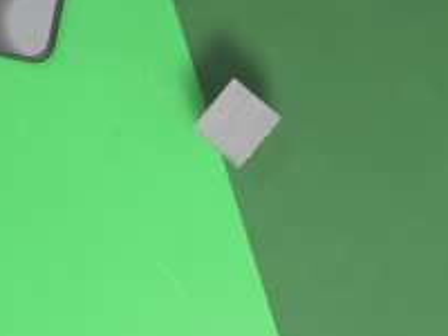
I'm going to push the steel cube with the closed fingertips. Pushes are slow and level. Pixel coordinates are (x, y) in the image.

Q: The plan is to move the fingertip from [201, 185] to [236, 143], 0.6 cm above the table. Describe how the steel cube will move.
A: It slides, and turns counterclockwise by about 40° (seen from above).
